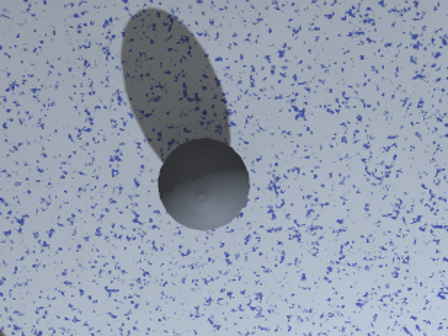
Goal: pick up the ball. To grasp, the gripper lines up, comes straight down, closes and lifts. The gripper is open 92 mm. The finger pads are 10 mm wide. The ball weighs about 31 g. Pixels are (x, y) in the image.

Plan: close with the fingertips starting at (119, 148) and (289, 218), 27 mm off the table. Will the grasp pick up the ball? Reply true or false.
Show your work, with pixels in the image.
Way in: clear.
The fingers overlap it by 19 mm from their tips.
Width at the pads: 45 mm
Once gripped, the pads press on it about 10° from head-on.
Weight: about 31 g
Center of mass: (203, 184), 2 mm horizontally from the middle of where it's gripped
The pads can hold that.
Answer: true
